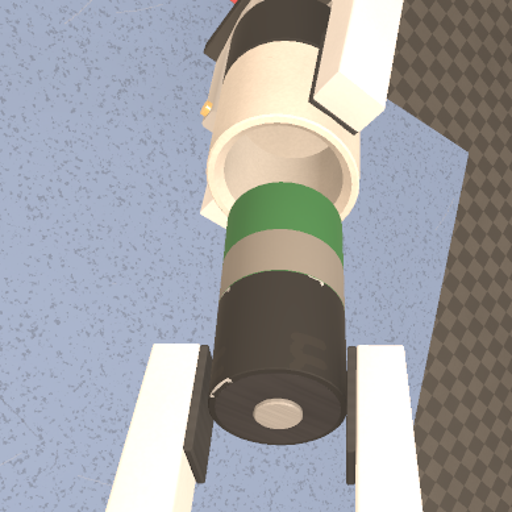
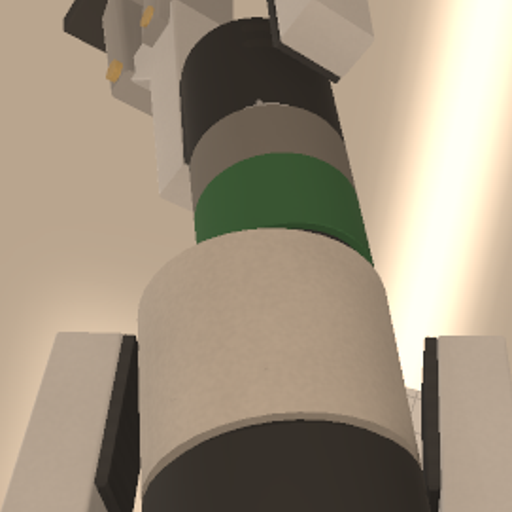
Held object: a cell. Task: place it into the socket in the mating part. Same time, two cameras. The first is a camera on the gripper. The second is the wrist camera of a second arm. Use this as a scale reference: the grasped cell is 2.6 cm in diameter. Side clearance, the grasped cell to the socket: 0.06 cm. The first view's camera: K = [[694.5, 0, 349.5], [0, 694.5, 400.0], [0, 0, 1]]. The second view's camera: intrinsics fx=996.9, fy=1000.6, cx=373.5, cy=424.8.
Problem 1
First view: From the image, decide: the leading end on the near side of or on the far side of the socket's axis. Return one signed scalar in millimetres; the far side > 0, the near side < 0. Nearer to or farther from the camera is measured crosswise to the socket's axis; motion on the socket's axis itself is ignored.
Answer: 6
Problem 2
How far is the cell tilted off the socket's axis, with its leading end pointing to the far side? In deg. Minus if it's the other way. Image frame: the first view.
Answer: 0
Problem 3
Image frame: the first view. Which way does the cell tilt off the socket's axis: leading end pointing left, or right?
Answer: Left
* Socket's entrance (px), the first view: (283, 183)
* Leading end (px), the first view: (285, 227)
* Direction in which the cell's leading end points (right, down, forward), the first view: [-0.03, -0.82, 0.57]
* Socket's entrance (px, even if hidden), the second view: (264, 316)
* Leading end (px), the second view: (289, 288)
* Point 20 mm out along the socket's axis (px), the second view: (253, 215)
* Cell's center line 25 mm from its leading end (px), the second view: (270, 177)
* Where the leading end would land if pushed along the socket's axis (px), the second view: (295, 331)
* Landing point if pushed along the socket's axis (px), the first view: (287, 203)
